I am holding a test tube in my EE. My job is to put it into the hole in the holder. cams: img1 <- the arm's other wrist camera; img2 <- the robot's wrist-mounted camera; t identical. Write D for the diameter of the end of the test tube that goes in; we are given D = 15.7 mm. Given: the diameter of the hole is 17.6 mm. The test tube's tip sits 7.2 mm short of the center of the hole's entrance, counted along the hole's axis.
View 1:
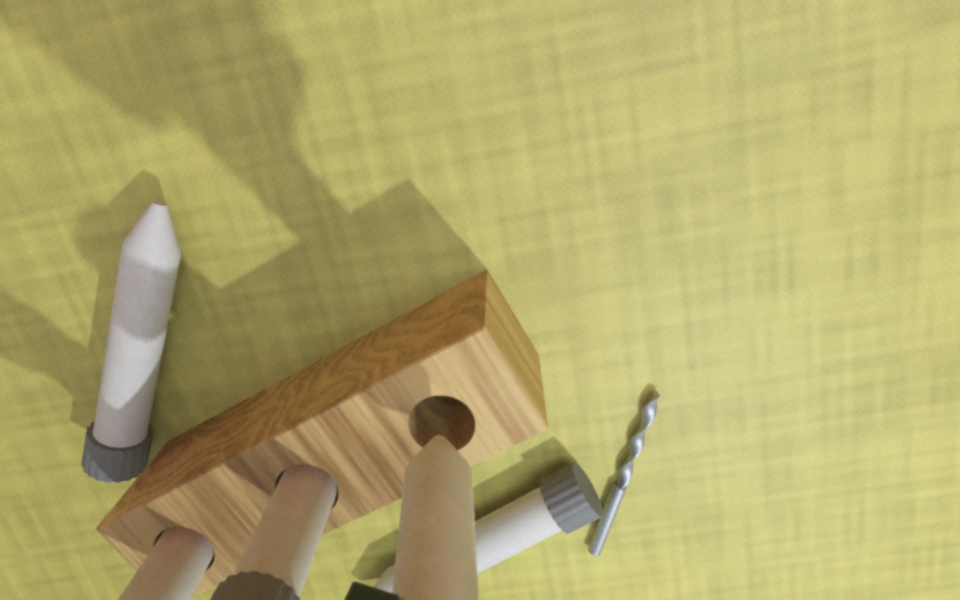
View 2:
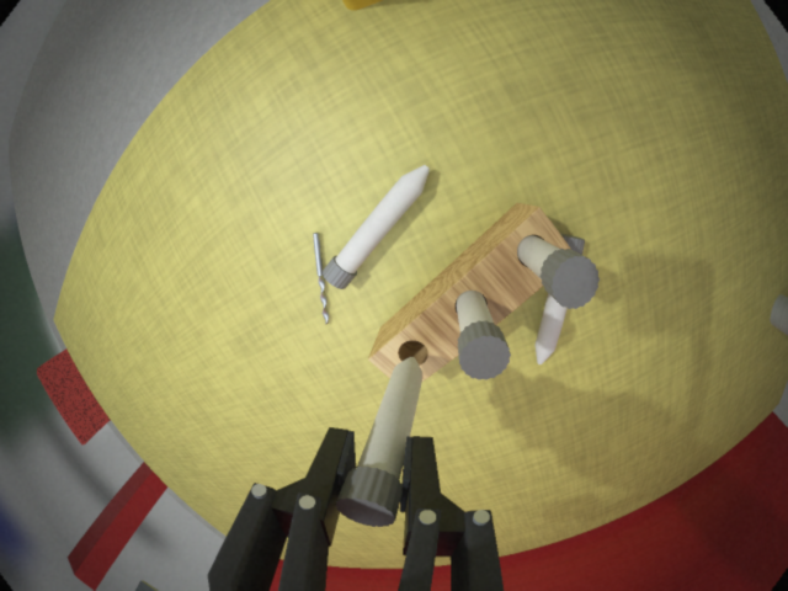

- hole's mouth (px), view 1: (441, 424)
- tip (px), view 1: (439, 441)
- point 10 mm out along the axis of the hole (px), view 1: (438, 446)
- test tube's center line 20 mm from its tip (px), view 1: (437, 493)
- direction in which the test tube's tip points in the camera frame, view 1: [-0.04, -0.37, 0.93]
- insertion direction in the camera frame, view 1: [0.03, -0.36, 0.93]
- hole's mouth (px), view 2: (413, 353)
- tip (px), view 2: (412, 359)
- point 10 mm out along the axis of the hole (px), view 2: (411, 363)
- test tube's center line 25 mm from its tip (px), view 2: (404, 387)
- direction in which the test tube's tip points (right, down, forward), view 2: [0.21, -0.36, 0.91]
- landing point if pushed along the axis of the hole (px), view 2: (413, 353)
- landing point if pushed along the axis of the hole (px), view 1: (441, 426)
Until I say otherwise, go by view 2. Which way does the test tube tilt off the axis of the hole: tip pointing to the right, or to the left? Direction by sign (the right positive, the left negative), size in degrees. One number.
+4
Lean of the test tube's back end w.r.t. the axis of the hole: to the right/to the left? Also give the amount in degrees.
4° left
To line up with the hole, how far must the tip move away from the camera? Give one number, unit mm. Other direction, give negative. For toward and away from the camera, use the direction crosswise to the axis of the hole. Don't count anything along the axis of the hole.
+0.4
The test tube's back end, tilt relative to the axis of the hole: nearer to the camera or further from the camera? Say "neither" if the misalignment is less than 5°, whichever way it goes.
neither
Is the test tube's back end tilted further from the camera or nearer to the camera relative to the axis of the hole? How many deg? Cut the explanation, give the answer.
1° further
